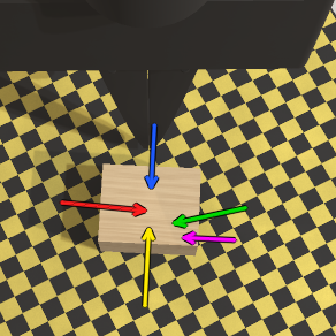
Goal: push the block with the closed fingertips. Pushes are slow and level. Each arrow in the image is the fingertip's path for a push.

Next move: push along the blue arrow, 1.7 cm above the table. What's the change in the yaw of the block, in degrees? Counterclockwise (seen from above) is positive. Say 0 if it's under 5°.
0
